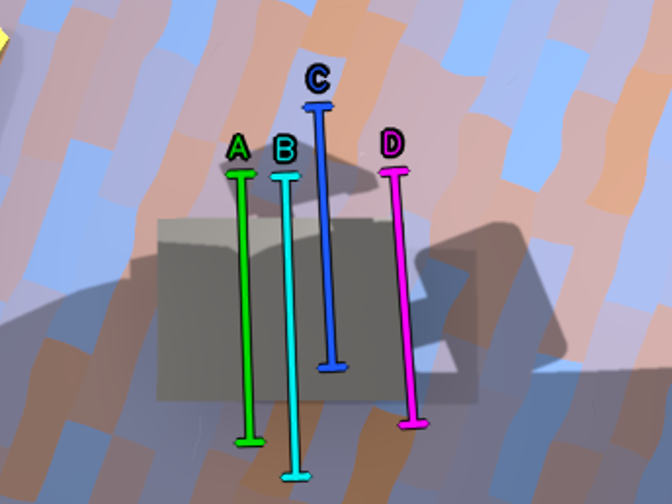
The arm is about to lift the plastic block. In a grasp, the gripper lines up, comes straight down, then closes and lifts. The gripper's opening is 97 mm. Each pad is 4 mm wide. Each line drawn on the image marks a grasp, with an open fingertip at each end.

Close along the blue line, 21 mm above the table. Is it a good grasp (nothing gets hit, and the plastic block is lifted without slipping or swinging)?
No.
